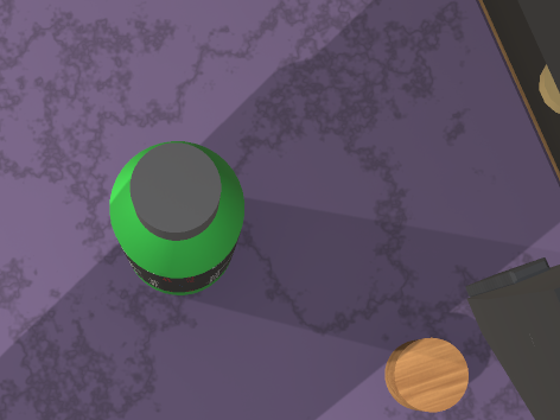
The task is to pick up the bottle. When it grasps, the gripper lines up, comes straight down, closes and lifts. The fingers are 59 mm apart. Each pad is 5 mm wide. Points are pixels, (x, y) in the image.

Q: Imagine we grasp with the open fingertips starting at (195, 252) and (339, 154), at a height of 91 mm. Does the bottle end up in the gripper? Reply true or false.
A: false
